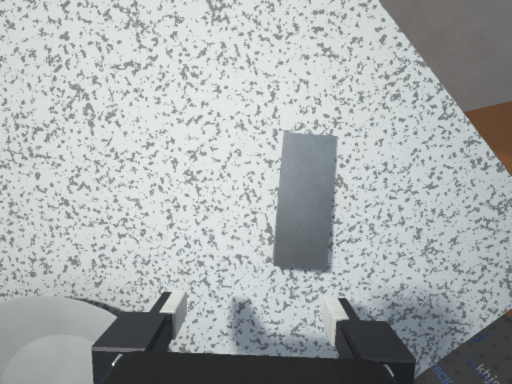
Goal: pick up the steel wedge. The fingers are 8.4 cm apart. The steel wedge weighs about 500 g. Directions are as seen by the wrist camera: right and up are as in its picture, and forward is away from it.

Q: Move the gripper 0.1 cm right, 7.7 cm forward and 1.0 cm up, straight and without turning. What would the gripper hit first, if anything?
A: The steel wedge

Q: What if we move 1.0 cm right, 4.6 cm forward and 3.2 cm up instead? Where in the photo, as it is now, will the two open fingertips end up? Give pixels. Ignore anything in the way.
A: (214, 237) and (319, 241)

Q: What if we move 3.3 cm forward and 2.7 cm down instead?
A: (198, 319) and (310, 324)
